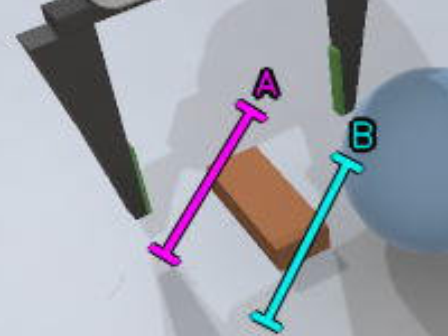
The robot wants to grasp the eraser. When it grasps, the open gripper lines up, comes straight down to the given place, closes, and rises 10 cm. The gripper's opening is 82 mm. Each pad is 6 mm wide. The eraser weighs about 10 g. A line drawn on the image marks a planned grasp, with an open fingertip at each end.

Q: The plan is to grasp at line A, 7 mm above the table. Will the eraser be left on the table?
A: Yes.
